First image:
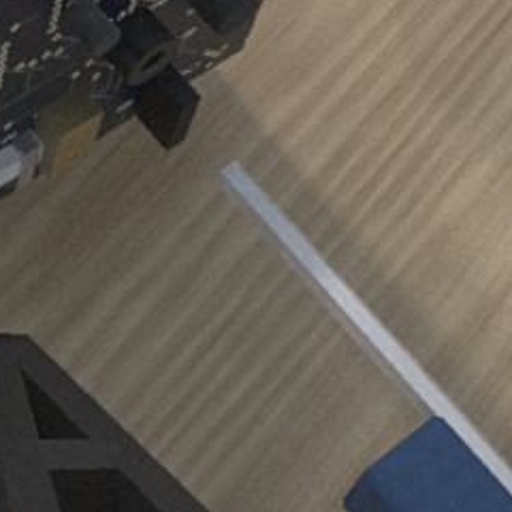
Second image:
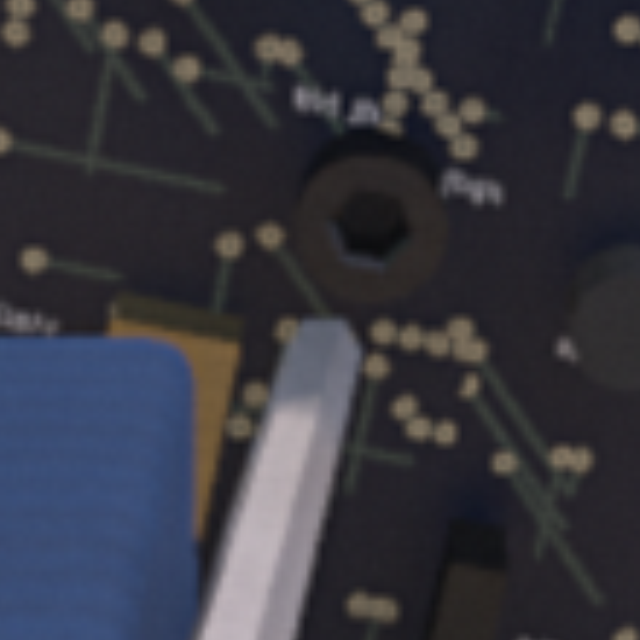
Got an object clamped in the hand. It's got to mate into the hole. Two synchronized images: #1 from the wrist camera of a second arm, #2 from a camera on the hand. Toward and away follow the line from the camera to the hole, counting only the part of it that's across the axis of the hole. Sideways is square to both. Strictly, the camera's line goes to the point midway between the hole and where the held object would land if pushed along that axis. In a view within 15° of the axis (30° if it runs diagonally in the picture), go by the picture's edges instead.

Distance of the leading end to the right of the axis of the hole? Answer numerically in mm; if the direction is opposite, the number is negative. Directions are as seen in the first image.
-1.9

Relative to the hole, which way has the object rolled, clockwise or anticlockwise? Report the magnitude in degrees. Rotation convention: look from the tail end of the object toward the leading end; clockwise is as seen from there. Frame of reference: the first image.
11° anticlockwise

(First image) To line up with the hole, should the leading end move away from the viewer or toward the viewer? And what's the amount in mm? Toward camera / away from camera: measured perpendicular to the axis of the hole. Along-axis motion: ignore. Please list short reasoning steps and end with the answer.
The first image: leading end at [225, 169], hole at [153, 62]
The second image: leading end at [323, 350], hole at [370, 229]
Let g be the gap along the axis, d the offset away from the first image's camera, and s the offset to the right in the first image
s ≈ -1.9 mm
In the first image it looks 12.9 mm out along the axis: 0.95 g + 0.31 d = 12.9
In the second image it looks 5.2 mm out along the axis: 0.3 g + 0.89 d - 0.33 s = 5.2
Solving: g = 13.4 mm, d = 0.6 mm
Final answer: 0.6 mm toward

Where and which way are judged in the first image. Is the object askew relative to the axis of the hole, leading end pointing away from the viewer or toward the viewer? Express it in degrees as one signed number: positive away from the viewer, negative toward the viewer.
+6
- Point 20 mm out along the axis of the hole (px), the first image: [283, 206]
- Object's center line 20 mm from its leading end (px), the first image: [361, 323]
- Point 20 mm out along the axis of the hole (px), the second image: [360, 379]
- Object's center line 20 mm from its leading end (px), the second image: [286, 479]
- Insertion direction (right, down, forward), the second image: [-0.02, -0.39, 0.92]
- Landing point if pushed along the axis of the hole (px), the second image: [333, 253]
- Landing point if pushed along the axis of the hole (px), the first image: [140, 76]

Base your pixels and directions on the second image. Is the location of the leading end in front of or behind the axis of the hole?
Behind

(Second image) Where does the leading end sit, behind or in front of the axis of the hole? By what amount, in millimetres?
1.3 mm behind

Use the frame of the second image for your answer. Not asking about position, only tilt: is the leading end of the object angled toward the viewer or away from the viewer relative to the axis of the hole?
Away

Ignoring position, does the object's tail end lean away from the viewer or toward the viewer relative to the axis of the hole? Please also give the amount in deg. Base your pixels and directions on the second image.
6° toward
